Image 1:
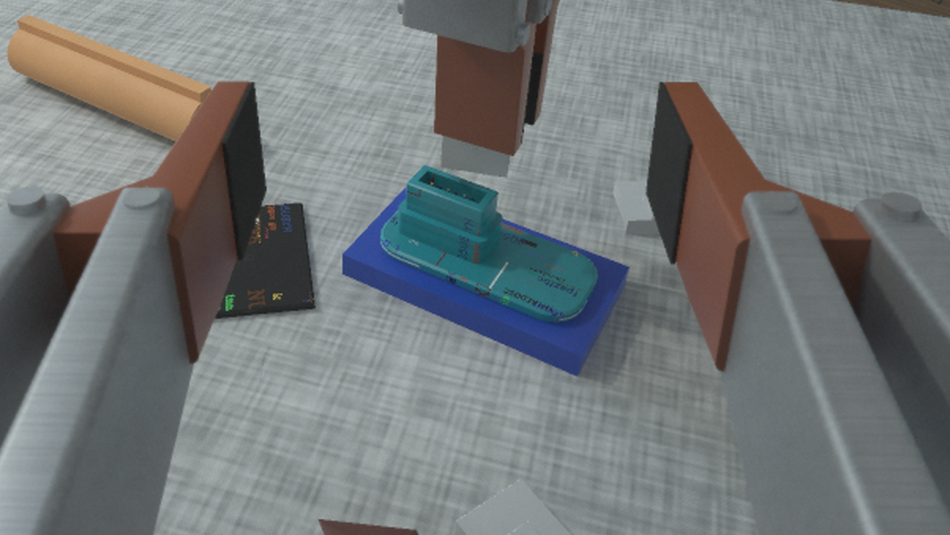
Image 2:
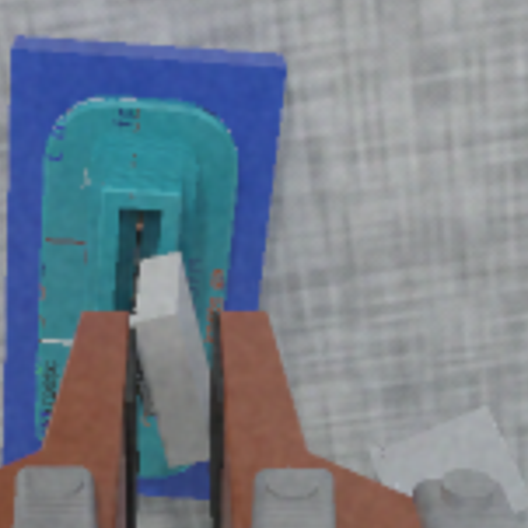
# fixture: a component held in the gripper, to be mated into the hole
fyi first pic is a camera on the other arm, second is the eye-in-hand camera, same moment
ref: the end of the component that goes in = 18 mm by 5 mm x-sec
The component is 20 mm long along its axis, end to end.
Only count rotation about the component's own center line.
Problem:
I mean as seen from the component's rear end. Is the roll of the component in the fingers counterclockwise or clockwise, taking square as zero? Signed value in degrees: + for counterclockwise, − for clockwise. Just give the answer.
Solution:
13
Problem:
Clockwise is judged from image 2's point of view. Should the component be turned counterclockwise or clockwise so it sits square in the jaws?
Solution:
clockwise
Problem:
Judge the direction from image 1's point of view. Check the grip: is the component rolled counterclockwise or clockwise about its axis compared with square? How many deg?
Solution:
counterclockwise, 13°
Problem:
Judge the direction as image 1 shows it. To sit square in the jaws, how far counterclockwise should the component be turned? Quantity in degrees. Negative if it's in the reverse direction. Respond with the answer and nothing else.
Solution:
-13
